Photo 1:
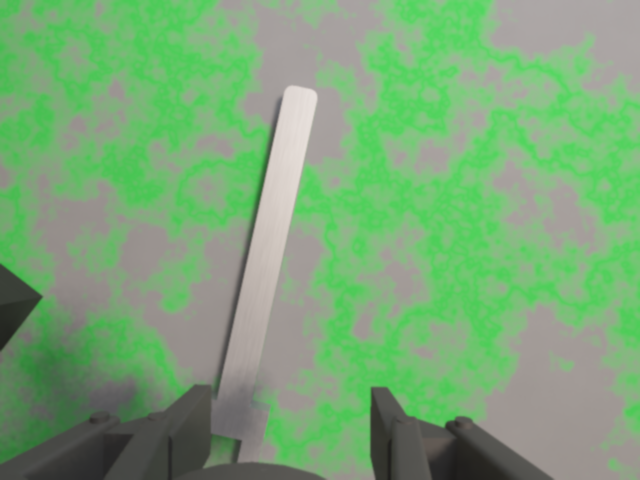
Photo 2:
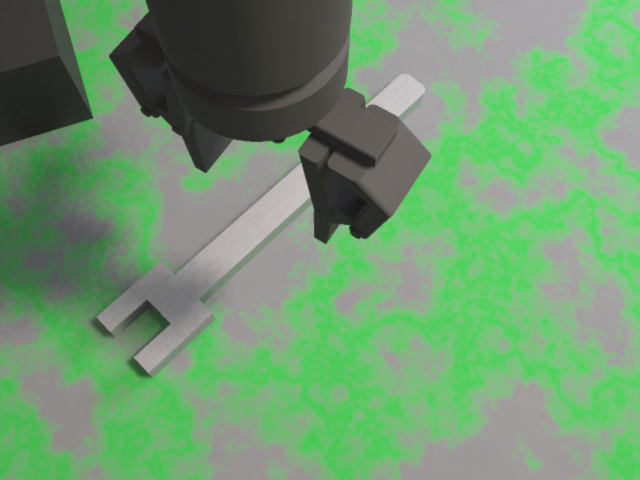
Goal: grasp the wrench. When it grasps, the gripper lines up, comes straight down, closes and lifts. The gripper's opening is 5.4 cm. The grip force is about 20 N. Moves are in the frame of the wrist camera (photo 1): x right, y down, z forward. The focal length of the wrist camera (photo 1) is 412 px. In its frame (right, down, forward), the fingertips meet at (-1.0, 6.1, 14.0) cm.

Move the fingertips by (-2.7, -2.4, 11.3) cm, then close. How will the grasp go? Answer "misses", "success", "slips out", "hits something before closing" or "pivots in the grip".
success

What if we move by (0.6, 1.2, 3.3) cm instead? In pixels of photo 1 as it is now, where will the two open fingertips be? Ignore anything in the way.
(245, 413) and (373, 414)

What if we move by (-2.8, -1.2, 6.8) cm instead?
(191, 338) and (298, 339)

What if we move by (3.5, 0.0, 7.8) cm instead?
(315, 355) and (417, 356)

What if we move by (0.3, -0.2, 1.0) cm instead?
(227, 401) and (375, 403)
